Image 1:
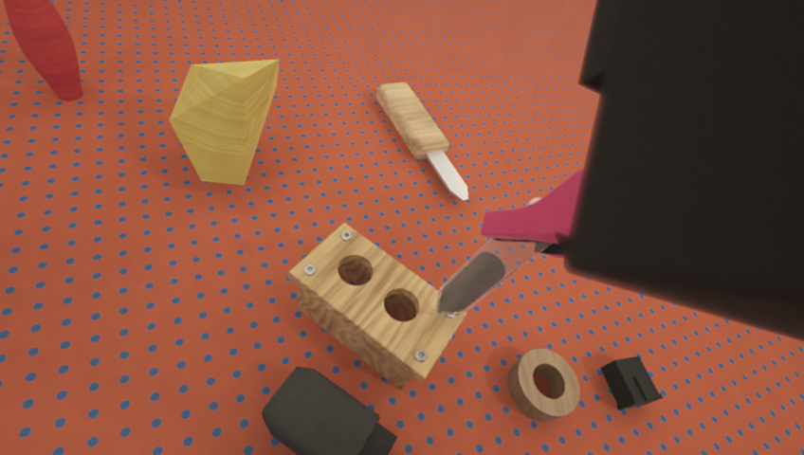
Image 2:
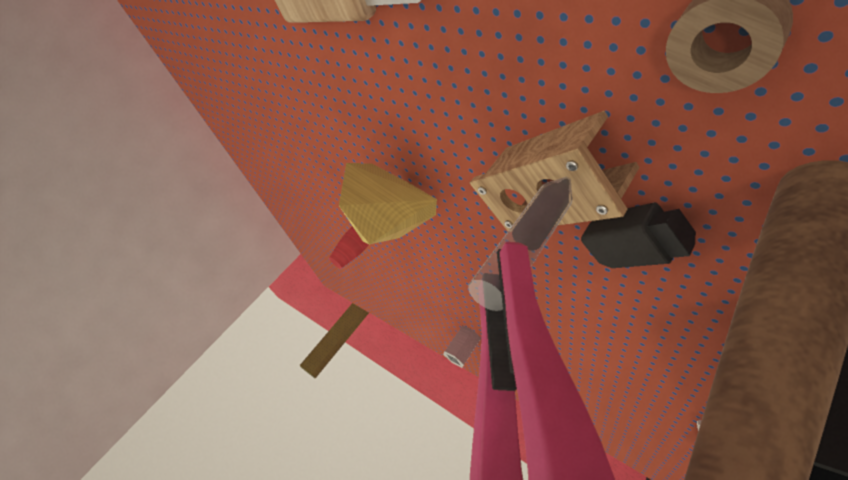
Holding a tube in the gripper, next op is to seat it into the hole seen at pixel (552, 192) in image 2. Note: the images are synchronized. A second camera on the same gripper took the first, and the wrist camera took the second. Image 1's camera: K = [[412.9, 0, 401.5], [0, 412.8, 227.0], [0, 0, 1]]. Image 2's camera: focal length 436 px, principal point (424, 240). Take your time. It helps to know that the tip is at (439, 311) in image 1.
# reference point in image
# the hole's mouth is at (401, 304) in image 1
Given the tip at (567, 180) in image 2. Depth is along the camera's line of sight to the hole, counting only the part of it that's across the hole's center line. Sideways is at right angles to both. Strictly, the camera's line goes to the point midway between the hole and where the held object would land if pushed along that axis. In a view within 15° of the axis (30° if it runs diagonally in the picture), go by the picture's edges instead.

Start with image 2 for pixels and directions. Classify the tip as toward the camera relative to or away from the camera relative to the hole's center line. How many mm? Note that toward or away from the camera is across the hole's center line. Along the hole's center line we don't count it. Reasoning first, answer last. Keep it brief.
Image 2: tip at (567, 180), hole at (552, 192)
Image 1: tip at (439, 311), hole at (401, 304)
Let g be the gap along the axis, d the offset away from image 2's camera, and s the offset to the right in image 2
s ≈ 2.0 mm
In image 2 it looks -6.6 mm out along the axis: 0.78 g + 0.63 d = -6.6
In image 1 it looks 13.6 mm across the axis (right is positive): -0.92 d + 0.38 s = 13.6
Solving: g = 2.8 mm, d = -14.0 mm
Final answer: Toward, 14.0 mm
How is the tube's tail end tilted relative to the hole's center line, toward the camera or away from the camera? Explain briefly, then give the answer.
Tip at (567, 180)
50 mm back along its center line: (506, 266)
If it were straight, that would be at (499, 279)
The difference has a component of 12.3 px toward the camera
At about 1.44 px/mm, that's 12.3 / 1.44 = 8.5 mm
Its tail end leans asin(8.5 / 50) = 10° that way, so its tip points away from the camera
Final answer: Toward
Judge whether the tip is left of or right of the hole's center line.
Right
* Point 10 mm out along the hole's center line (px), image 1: (408, 292)
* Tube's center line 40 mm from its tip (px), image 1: (499, 258)
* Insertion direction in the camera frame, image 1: [-0.23, 0.59, 0.77]
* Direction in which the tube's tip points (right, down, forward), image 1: [-0.40, 0.55, 0.73]
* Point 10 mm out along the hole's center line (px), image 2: (540, 208)
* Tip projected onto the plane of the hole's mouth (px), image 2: (570, 175)
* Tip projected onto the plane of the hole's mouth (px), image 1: (436, 314)
